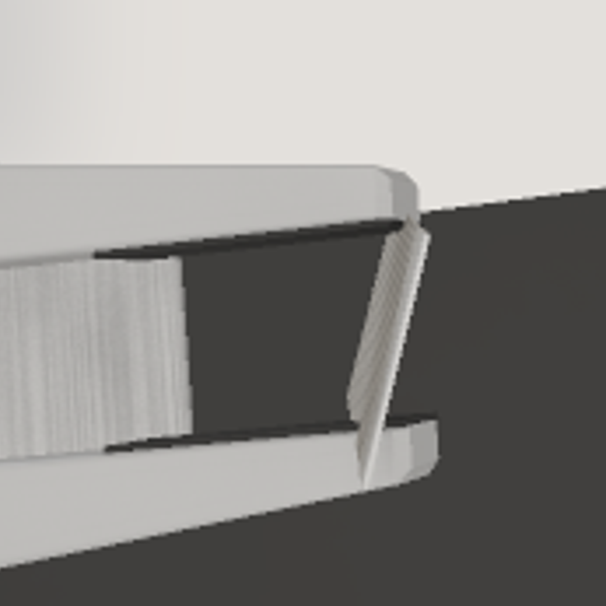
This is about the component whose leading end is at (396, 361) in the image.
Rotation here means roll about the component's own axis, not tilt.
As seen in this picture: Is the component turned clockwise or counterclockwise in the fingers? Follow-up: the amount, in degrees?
clockwise, 18°
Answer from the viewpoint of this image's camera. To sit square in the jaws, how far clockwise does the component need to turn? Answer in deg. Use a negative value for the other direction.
-18
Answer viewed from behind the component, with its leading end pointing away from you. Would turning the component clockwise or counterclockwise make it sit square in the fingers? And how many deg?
clockwise, 18°
